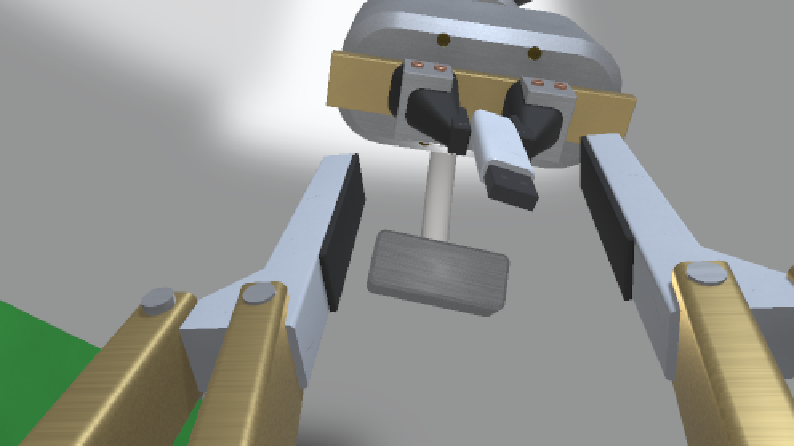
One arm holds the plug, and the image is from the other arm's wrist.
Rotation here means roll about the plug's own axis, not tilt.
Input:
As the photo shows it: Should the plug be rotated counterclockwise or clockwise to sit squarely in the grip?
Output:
counterclockwise

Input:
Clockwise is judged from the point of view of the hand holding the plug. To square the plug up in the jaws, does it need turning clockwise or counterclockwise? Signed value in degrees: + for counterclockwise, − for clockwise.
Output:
-9.7

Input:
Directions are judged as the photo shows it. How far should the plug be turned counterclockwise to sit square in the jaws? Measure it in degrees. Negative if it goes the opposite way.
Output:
+9.7
